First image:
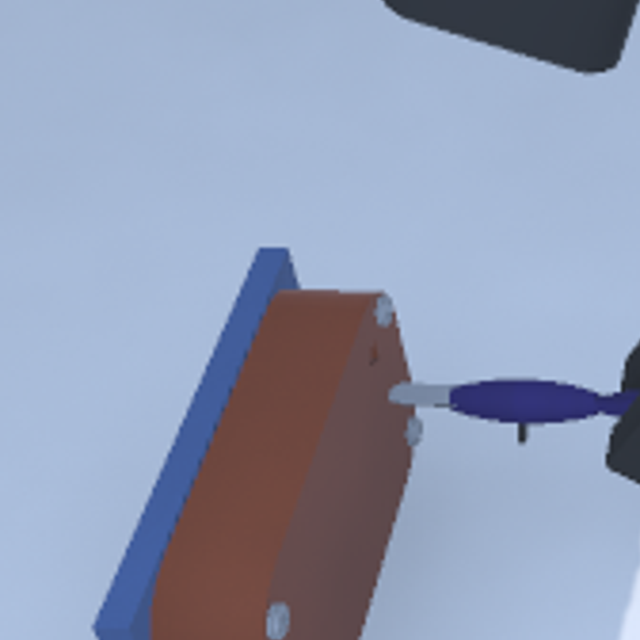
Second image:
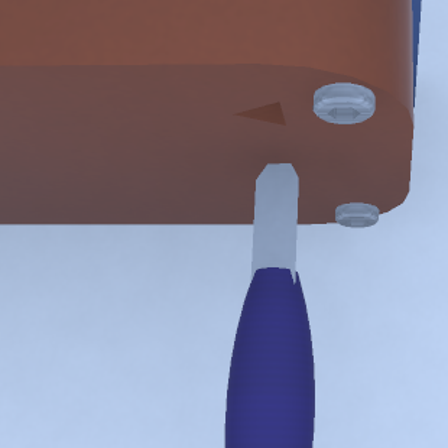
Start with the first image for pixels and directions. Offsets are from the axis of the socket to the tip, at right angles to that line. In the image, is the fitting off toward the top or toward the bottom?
Bottom

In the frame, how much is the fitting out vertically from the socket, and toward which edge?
6.5 mm, toward the bottom edge

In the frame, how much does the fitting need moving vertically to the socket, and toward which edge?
6.5 mm, toward the top edge

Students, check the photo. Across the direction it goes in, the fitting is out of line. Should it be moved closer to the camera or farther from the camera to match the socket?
Closer

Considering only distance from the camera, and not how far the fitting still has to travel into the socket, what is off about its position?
It is too far from the camera
